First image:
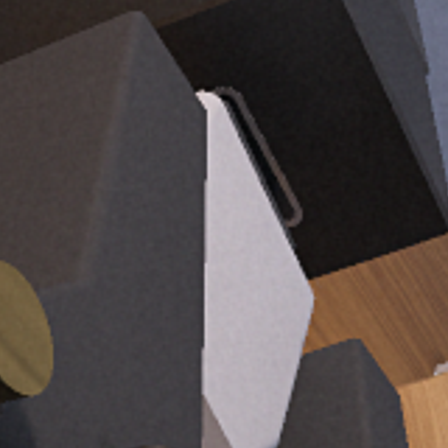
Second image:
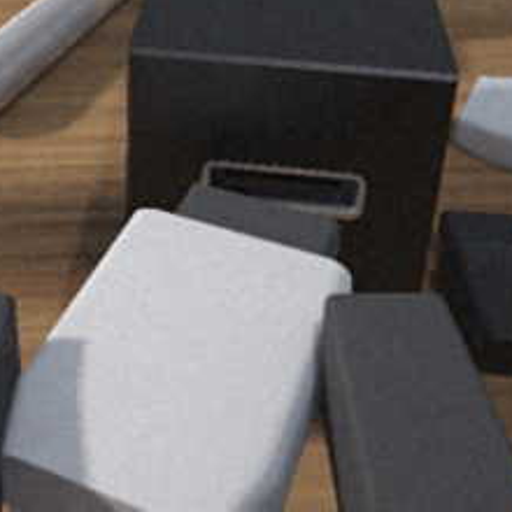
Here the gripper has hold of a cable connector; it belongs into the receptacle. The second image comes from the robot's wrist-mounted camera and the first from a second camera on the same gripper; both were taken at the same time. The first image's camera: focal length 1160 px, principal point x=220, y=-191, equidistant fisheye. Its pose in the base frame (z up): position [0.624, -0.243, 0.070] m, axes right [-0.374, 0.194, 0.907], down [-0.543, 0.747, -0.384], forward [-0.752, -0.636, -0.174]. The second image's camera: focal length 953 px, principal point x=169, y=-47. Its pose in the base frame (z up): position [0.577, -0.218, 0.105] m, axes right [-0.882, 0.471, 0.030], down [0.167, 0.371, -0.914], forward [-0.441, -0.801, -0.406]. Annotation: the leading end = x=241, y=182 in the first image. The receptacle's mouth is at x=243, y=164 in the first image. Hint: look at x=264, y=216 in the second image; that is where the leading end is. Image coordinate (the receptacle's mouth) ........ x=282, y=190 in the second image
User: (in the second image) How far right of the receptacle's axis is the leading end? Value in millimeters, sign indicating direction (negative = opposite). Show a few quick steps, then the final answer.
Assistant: Leading end at x=264, y=216, receptacle at x=282, y=190
Gap along the axis ≈ 5.6 mm
Pushed straight in, it lands at x=266, y=182
Its miss has a component of 16.5 px left
Scale that way ≈ 9.33 px/mm
Offset = 16.5 / 9.33 = 1.8 mm
=> -1.8

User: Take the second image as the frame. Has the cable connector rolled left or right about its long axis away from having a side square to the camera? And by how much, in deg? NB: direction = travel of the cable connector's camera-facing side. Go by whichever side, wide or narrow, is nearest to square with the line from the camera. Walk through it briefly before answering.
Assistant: Across its leading end, its midline runs from x=193, y=196 to x=340, y=236
Square to the camera, that would run from x=197, y=177 to x=334, y=255
So it's rolled about 19° left
=> left, 19°

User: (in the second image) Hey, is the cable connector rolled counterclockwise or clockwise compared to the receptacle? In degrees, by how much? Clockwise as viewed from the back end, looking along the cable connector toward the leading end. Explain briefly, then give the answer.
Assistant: Across its leading end, its midline runs from x=193, y=196 to x=340, y=236
Matched to the receptacle, that would run from x=193, y=194 to x=340, y=238
So it's rolled about 2° counterclockwise
=> counterclockwise, 2°

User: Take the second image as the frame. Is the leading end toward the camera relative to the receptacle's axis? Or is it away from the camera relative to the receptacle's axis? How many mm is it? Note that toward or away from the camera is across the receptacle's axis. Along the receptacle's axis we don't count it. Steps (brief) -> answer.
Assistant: The second image: leading end at x=264, y=216, receptacle at x=282, y=190
The first image: leading end at x=241, y=182, receptacle at x=243, y=164
Let g be the gap along the axis, d the offset away from the second image's camera, and s the offset to the right in the second image
s ≈ -1.8 mm
In the second image it looks 2.6 mm out along the axis: 0.61 g + 0.79 d + 0.01 s = 2.6
In the first image it looks 0.0 mm across the axis (right is positive): -0.86 d + 0.5 s = 0.0
Solving: g = 5.6 mm, d = -1.0 mm
=> toward, 1.0 mm
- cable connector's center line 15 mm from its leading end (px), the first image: x=209, y=248
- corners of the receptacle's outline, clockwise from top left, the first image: x=184, y=107, x=230, y=90, x=299, y=218, x=255, y=232
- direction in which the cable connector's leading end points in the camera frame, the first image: [0.18, -0.05, 0.98]
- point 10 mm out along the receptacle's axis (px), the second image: x=281, y=253
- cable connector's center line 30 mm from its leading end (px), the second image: x=141, y=454
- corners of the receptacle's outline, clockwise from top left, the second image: x=208, y=165, x=360, y=180, x=355, y=215, x=206, y=200
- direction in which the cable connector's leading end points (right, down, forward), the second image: [0.40, -0.37, 0.84]
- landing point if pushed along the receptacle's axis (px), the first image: x=244, y=147
